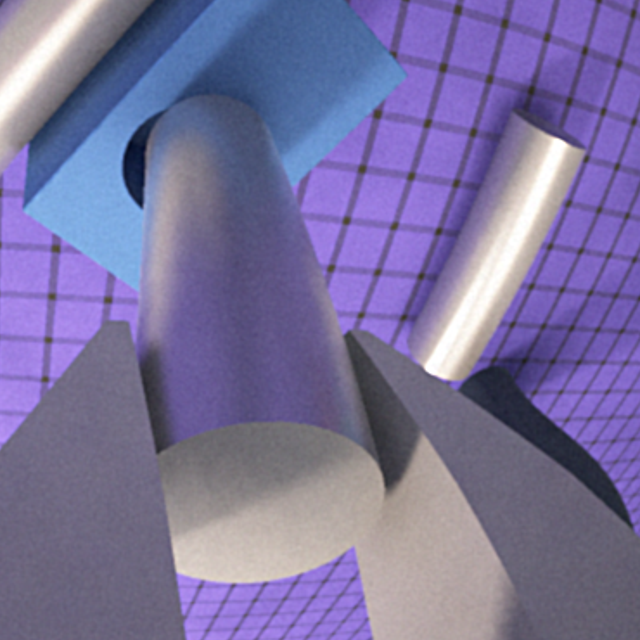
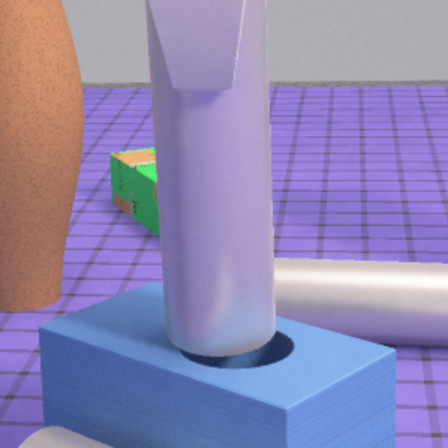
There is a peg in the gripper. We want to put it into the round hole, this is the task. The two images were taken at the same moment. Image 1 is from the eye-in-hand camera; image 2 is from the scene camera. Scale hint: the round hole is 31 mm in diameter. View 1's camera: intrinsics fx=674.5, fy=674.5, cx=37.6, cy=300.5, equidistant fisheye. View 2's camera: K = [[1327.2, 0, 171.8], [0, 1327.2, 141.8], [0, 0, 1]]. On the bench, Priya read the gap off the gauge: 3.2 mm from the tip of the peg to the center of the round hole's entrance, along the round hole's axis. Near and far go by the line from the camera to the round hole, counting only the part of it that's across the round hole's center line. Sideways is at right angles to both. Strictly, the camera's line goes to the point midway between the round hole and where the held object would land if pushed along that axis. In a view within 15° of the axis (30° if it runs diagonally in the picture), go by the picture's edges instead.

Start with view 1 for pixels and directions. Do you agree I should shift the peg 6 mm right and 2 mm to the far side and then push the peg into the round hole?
Not yet. That move goes the wrong way. Tilt the peg's rear end 7° right and 4° to the far side, pivoting on its tip. Shift the peg 6 mm left and 2 mm to the far side. Then push it straight in.
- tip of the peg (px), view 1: (210, 155)
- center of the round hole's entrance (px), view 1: (186, 166)
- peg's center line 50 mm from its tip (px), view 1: (229, 273)
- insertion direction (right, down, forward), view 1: [0.02, -0.59, 0.81]
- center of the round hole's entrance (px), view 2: (236, 346)
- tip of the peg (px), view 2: (220, 328)
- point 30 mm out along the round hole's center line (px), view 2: (234, 239)
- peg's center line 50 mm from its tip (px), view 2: (212, 157)
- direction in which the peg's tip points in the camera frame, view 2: [0.05, 0.93, 0.36]
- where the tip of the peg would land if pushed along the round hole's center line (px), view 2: (221, 339)
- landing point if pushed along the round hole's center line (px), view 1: (208, 150)
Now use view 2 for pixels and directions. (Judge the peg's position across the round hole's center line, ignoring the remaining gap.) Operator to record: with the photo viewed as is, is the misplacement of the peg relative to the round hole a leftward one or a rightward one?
Leftward
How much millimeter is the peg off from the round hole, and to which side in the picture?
4 mm to the left
